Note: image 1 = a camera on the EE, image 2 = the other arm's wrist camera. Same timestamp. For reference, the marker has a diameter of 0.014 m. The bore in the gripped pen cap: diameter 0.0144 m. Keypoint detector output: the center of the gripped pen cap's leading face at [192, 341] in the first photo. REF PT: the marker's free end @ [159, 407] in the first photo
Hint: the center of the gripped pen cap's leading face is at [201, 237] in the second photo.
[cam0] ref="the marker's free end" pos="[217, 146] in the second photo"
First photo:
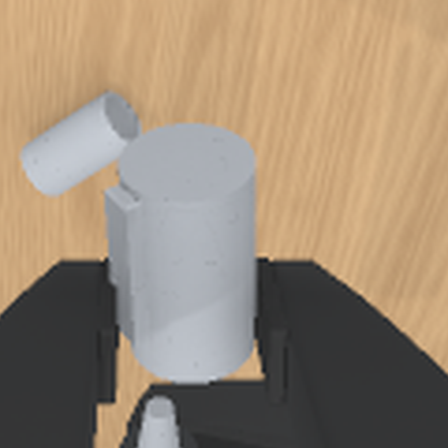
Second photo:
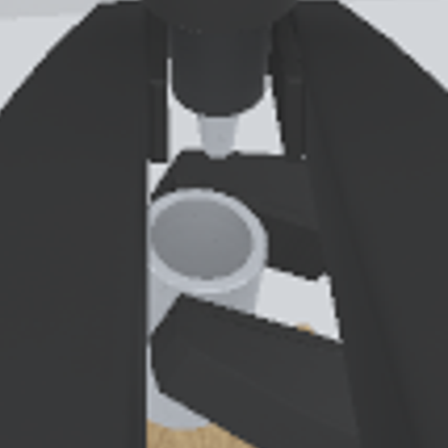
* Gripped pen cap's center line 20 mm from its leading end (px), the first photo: [189, 234]
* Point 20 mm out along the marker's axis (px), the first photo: [160, 319]
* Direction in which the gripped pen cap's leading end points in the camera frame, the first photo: [0.06, 0.79, 0.62]
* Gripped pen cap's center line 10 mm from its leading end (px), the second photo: [194, 283]
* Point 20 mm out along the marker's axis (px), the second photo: [216, 247]
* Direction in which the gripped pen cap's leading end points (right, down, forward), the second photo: [0.07, -0.78, -0.62]
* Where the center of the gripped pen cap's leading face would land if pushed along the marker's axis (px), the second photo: [201, 171]
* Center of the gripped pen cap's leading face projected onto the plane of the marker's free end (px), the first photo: [190, 395]

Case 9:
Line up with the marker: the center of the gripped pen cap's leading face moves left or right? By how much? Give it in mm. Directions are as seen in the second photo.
2.2 mm right

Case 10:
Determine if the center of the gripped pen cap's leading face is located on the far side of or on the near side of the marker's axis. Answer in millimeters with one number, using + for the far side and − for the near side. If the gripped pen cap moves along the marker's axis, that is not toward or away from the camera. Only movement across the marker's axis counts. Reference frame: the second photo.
-4.9

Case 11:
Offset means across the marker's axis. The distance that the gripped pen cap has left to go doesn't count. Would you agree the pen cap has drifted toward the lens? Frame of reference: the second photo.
Yes

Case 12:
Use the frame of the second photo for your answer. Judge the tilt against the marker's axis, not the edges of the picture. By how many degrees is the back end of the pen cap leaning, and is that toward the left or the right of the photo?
6°, toward the left.

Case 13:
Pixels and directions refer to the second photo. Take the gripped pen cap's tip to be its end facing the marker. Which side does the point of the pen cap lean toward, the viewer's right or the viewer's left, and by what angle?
The viewer's right, 6°
